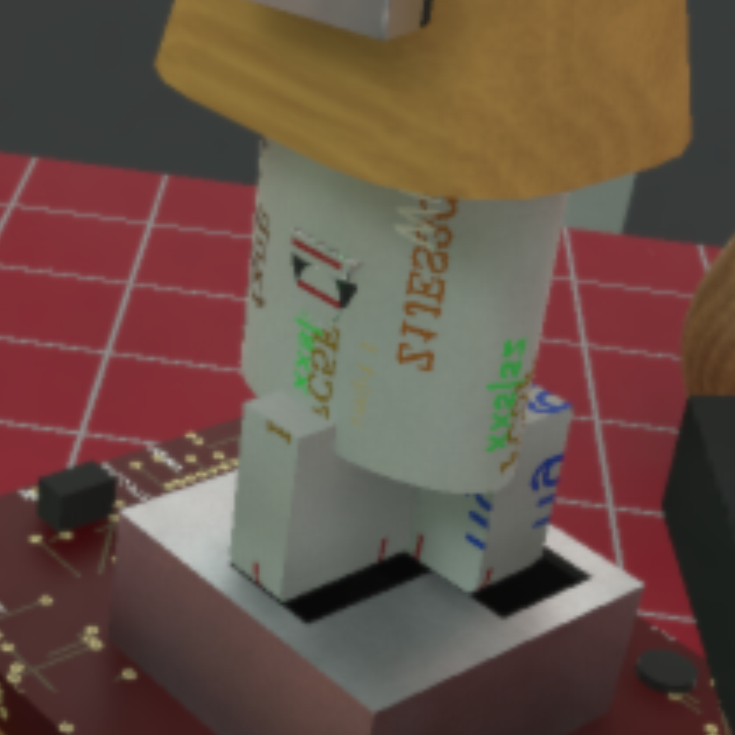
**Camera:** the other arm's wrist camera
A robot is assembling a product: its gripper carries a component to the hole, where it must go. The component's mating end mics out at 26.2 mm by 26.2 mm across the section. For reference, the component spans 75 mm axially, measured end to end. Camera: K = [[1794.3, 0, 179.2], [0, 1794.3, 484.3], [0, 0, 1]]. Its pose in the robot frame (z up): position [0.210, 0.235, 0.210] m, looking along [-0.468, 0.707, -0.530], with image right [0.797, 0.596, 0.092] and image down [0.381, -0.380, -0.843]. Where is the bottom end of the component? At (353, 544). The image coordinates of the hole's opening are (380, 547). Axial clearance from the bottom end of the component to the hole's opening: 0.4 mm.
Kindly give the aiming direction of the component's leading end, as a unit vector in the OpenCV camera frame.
[-0.07, 0.85, 0.53]
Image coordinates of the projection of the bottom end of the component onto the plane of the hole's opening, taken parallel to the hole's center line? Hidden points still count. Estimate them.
(352, 547)
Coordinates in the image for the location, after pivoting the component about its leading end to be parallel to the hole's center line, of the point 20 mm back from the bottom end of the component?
(383, 367)
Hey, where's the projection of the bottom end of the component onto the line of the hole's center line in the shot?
(380, 543)
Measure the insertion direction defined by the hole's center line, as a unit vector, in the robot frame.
[0.00, 0.00, -1.00]
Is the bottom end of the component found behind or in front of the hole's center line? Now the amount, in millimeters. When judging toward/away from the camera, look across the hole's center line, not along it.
1.0 mm in front
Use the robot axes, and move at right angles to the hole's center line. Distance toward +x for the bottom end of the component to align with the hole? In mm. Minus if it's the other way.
2.0
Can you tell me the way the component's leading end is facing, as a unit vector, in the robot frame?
[0.02, 0.01, -1.00]
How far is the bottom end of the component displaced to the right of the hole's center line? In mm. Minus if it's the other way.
-2.7
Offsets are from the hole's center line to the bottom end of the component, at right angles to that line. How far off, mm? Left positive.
2.7 mm
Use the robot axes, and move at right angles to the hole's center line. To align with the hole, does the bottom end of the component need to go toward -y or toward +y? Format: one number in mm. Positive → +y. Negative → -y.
2.0
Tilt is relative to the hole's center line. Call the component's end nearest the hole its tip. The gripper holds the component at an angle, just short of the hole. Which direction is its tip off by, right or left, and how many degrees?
Right, 1.5 degrees
